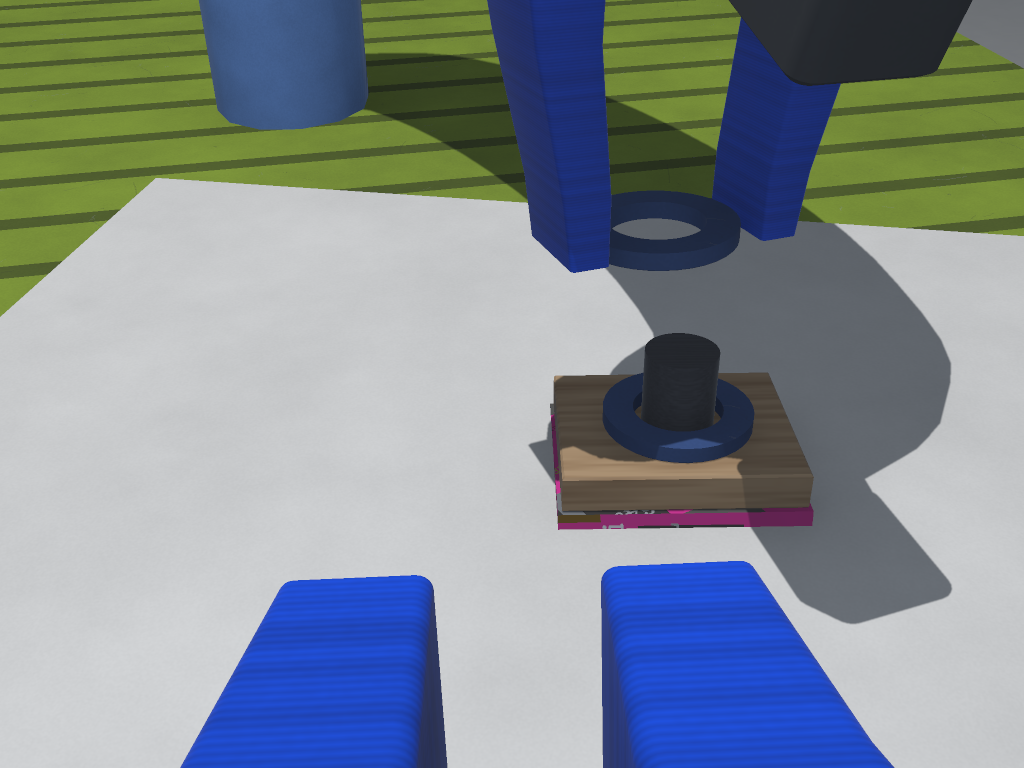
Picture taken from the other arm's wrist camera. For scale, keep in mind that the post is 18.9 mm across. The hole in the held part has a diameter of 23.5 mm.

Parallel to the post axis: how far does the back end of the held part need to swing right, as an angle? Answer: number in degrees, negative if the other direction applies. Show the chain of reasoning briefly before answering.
Leading end at x=655, y=237
10 mm back along its center line: x=657, y=197
If it were straight, that would be at x=658, y=197
The difference has a component of 0.8 px left
At about 4.31 px/mm, that's 0.8 / 4.31 = 0.2 mm
Its back end leans asin(0.2 / 10) = 1° that way, so its leading end points right
Answer: 1

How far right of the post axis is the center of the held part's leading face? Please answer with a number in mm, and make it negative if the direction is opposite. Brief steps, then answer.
Leading end at x=655, y=237, post at x=682, y=350
Gap along the axis ≈ 30.5 mm
Pushed straight on, it lands at x=649, y=349
Its miss has a component of 33.1 px left
Scale that way ≈ 3.99 px/mm
Offset = 33.1 / 3.99 = 8.3 mm
Answer: -8.3

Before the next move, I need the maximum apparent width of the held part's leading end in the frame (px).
165 px

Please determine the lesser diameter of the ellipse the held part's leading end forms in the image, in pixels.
64 px

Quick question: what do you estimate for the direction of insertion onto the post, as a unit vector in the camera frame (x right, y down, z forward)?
[0.01, 0.86, 0.51]

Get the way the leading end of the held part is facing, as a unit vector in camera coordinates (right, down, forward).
[0.03, 0.86, 0.51]
